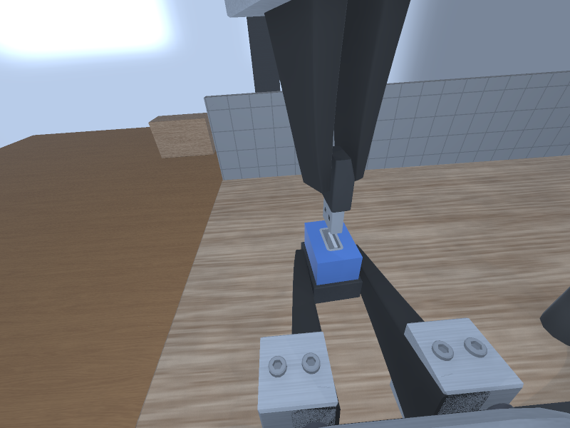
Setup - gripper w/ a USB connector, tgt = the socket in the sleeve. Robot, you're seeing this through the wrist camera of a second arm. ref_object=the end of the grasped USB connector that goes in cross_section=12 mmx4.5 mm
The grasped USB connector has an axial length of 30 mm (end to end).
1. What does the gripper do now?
It's lined up and straight, so slide it straight in.
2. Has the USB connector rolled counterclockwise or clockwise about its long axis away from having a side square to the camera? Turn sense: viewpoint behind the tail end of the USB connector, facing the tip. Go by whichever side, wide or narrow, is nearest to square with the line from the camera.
Counterclockwise
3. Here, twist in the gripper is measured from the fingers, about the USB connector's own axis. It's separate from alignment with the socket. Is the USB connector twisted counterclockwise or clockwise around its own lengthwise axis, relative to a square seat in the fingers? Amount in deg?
Clockwise, 22°
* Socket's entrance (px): (330, 238)
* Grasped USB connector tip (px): (331, 224)
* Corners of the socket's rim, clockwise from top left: (321, 229), (332, 228), (340, 247), (329, 249)
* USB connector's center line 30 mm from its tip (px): (337, 153)
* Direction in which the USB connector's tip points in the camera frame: [0.05, 0.80, 0.59]
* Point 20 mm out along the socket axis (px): (334, 198)
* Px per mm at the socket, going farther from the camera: 1.6
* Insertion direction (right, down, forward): [0.05, 0.80, 0.59]
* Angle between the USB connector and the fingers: 4°
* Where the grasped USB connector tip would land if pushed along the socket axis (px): (330, 238)
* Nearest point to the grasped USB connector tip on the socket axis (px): (331, 224)
